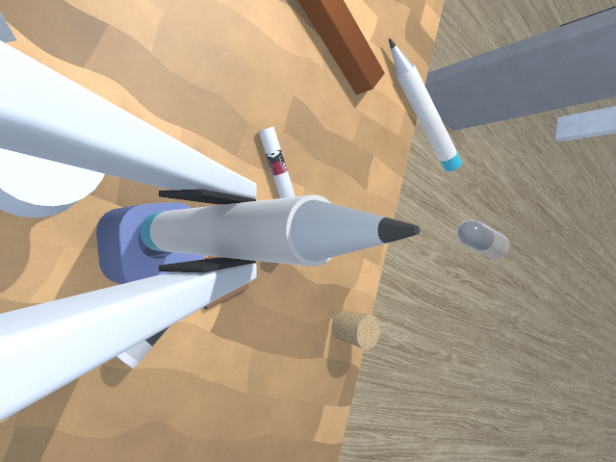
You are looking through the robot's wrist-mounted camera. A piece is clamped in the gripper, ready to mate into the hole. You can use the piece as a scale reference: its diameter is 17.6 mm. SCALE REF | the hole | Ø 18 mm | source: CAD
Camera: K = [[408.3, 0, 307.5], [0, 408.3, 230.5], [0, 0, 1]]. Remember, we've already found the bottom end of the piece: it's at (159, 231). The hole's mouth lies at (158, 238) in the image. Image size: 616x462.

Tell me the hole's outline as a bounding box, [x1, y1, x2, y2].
[138, 219, 177, 258]
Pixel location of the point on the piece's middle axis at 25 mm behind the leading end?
(181, 231)
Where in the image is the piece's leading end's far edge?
(176, 231)
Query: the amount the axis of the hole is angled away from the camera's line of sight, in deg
19
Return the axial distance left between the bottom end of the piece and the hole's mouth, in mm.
3
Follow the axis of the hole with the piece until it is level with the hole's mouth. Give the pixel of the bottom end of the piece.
(157, 231)
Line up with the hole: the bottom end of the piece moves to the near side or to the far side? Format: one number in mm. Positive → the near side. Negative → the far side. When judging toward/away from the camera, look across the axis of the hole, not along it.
-1
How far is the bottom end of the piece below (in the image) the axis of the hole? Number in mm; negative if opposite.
-3
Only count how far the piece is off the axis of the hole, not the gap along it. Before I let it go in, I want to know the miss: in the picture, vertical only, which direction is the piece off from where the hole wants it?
Up
